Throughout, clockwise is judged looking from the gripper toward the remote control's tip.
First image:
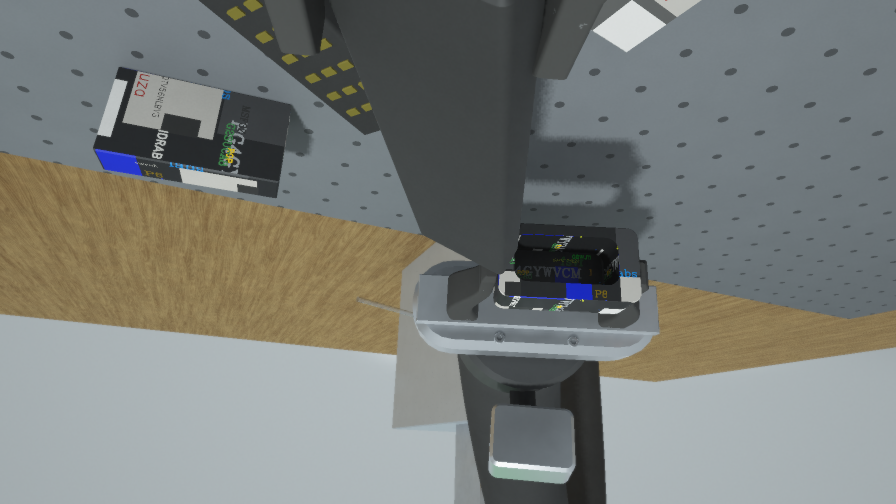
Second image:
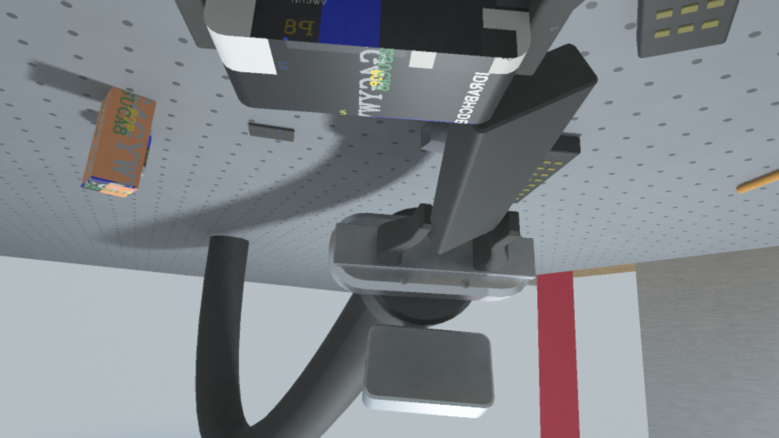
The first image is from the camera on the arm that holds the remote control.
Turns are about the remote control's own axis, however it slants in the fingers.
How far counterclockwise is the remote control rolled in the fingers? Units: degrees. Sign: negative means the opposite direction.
-27

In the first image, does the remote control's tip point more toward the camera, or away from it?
away
